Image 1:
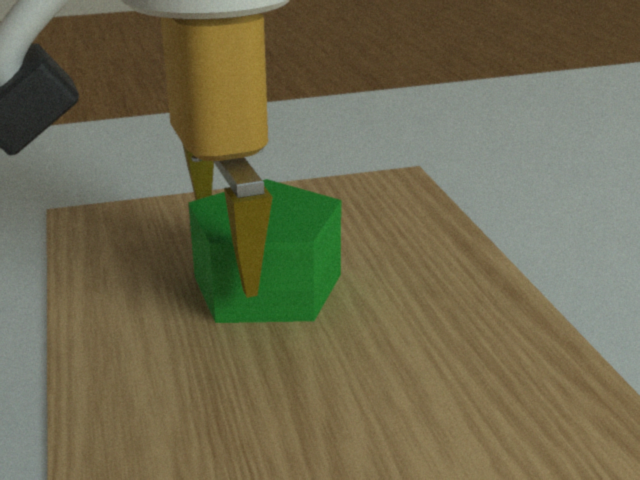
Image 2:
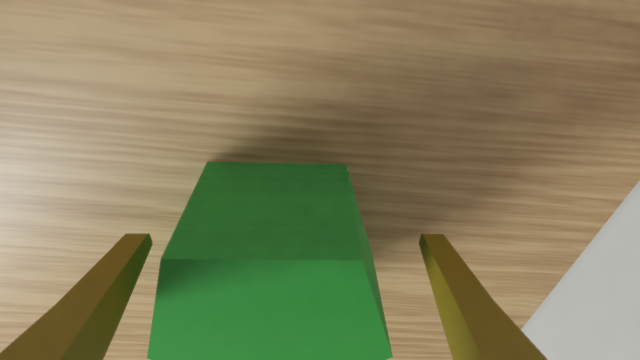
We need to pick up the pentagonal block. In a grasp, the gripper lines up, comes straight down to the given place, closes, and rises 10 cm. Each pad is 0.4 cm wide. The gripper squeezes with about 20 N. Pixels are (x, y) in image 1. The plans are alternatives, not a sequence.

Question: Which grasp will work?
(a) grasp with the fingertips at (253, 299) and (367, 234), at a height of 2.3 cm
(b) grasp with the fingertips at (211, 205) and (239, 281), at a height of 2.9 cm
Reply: (b)
